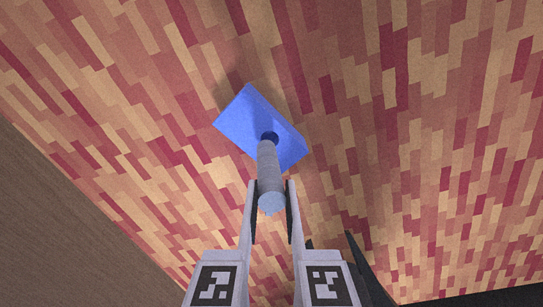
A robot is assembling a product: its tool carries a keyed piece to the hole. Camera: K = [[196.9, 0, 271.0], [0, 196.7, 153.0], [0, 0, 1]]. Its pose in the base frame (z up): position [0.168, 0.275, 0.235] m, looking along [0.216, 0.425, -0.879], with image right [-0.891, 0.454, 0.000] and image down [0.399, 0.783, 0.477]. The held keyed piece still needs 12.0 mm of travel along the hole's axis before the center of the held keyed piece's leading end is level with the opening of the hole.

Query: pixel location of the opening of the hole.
(269, 139)

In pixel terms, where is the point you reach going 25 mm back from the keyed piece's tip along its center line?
(267, 162)

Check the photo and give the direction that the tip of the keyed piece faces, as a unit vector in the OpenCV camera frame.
[-0.08, -0.49, 0.87]

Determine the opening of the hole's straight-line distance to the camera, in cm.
19.0 cm

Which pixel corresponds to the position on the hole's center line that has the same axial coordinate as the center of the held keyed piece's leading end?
(269, 145)

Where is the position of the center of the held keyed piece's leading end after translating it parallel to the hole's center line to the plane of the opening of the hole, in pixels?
(266, 142)

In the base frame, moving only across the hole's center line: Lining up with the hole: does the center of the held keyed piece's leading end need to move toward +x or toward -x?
-x

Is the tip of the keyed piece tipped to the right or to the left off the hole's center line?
left

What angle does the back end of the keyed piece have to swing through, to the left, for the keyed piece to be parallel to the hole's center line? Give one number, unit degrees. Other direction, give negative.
5

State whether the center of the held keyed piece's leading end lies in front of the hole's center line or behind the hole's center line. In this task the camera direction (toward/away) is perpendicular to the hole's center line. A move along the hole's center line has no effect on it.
behind

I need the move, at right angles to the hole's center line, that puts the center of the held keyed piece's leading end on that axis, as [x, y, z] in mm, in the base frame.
[-4.5, -1.4, 0.0]

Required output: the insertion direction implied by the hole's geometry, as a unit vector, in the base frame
[0.00, 0.00, -1.00]

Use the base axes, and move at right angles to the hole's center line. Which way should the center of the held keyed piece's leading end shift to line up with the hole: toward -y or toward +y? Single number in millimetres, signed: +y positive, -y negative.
-1

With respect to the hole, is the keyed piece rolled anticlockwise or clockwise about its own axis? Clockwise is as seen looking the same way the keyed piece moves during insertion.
anticlockwise

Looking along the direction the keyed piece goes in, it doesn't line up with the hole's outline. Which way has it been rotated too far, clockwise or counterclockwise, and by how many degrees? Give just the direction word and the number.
counterclockwise 34

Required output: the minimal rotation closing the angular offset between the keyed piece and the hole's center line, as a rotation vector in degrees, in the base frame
[3, 4, 0]

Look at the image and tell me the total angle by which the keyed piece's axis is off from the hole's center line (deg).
5
